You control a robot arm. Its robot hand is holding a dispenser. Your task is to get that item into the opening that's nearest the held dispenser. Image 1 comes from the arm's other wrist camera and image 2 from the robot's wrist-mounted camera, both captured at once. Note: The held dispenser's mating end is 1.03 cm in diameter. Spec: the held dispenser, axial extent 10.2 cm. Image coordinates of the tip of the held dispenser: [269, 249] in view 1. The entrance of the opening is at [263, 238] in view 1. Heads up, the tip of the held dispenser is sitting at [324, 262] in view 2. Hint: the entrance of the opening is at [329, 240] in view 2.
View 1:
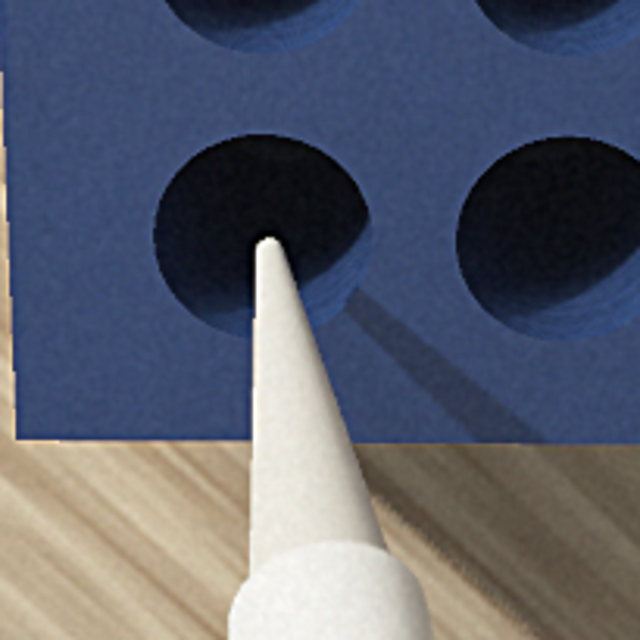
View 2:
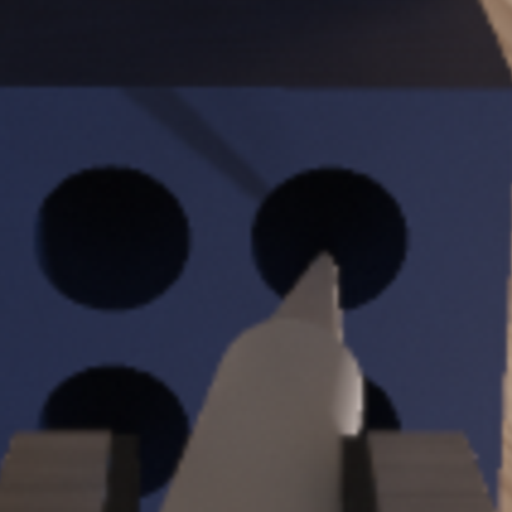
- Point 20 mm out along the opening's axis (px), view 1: [252, 332]
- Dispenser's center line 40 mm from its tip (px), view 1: [318, 557]
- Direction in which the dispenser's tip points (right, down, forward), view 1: [-0.12, -0.49, 0.86]
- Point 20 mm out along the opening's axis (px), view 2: [339, 318]
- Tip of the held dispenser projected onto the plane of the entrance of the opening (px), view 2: [322, 246]
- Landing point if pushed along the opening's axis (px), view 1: [271, 230]
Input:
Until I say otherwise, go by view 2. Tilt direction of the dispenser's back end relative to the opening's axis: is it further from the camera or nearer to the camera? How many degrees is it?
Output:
Nearer, 11°
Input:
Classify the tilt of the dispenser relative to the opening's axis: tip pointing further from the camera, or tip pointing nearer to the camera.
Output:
Further
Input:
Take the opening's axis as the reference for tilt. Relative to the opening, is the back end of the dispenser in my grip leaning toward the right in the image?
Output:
No
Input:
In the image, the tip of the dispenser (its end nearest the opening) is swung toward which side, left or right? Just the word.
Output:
right
